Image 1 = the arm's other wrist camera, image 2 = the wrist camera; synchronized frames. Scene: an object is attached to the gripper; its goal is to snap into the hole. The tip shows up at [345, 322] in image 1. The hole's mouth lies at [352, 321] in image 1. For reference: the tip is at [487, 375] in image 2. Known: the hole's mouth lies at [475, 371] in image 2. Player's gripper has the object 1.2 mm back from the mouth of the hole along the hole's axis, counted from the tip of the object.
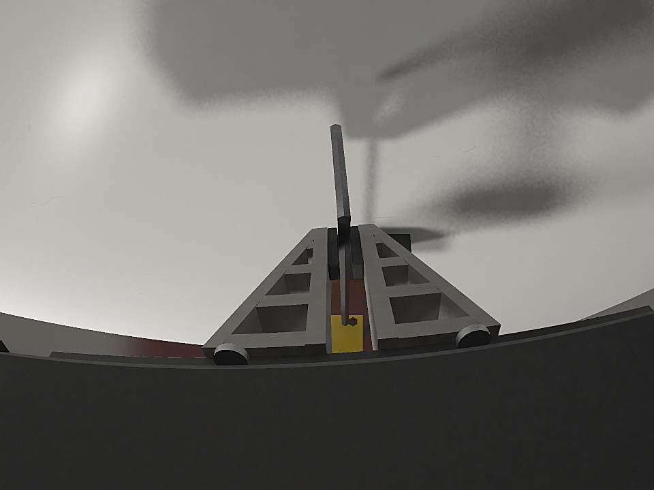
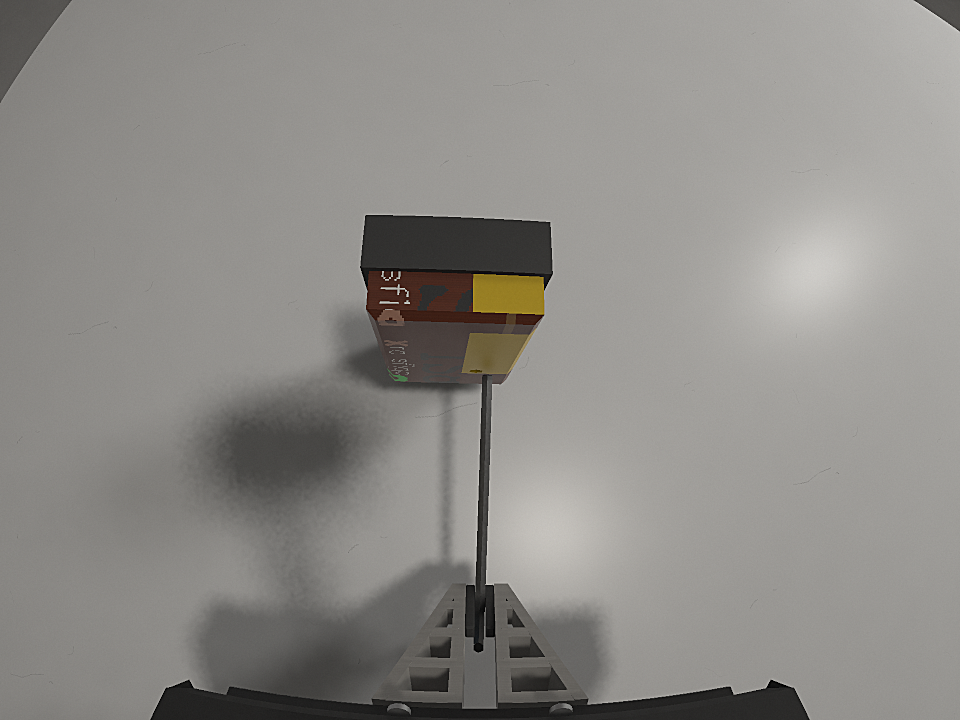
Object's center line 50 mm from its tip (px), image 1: [344, 269]
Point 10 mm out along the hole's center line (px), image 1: [352, 316]
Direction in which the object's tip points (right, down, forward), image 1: [0.05, 0.49, 0.87]
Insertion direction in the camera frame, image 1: [0.07, 0.41, 0.91]
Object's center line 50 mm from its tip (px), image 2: [481, 552]
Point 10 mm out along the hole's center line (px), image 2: [475, 406]
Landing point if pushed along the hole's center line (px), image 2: [487, 371]
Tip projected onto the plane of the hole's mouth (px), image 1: [345, 323]
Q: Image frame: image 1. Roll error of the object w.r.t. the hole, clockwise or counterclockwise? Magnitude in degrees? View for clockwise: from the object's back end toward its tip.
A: Unclear from this view: probably between 9° clockwise and 22° counterclockwise. A closer look or another angle would help.
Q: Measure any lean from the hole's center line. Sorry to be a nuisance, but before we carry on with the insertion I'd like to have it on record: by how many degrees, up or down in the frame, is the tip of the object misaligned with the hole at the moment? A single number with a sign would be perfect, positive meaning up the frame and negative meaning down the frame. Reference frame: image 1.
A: -5°
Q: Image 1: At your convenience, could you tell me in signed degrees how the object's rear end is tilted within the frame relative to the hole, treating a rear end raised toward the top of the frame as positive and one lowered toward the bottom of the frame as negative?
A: +5°
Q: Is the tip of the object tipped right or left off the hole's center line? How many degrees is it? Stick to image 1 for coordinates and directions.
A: Left, 1°
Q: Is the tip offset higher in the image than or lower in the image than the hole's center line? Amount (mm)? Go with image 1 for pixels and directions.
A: Lower, 1 mm
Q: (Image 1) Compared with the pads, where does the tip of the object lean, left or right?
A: Left
